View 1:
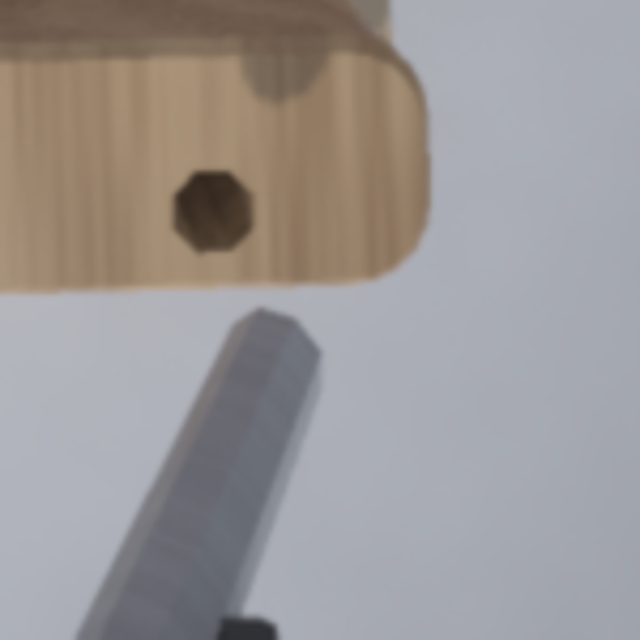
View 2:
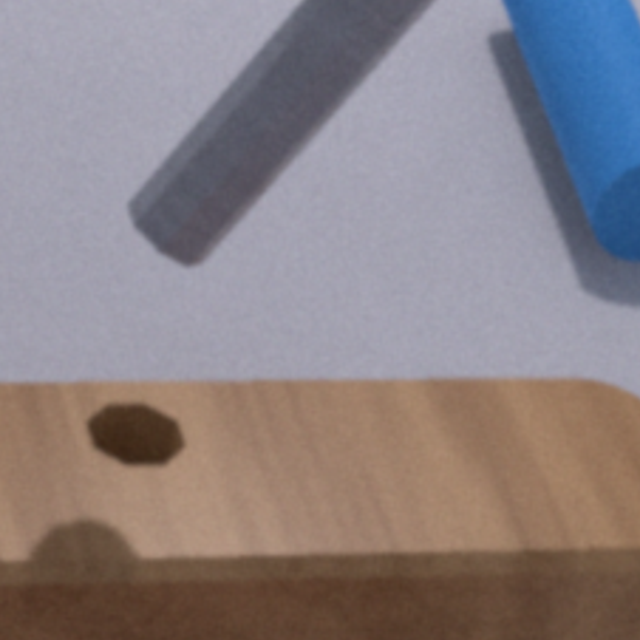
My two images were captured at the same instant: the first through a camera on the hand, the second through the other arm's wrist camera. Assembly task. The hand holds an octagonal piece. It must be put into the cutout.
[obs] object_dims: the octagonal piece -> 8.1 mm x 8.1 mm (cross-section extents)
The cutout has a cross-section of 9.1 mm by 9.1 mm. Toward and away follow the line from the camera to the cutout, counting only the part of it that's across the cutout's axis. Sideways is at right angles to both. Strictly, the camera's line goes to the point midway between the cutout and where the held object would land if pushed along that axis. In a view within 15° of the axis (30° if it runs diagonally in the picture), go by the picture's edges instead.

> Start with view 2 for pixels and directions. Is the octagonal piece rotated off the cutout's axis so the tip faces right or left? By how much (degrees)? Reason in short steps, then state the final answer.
Tip at (164, 234)
20 mm back along its center line: (305, 72)
If it were straight, that would be at (202, 47)
The difference has a component of 106.5 px right
At about 11.51 px/mm, that's 106.5 / 11.51 = 9.3 mm
Its back end leans asin(9.3 / 20) = 28° that way, so its tip points left
So: left, 28 deg

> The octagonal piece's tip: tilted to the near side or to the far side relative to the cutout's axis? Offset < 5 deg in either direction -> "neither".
near side
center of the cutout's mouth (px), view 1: (213, 211)
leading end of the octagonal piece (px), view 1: (276, 355)
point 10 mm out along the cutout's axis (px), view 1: (234, 262)
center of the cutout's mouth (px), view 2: (135, 434)
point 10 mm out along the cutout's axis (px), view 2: (152, 352)
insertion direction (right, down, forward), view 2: [-0.12, 0.75, 0.65]
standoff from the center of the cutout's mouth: 22.7 mm
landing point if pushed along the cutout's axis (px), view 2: (125, 425)
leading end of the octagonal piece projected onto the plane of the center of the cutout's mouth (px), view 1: (220, 223)
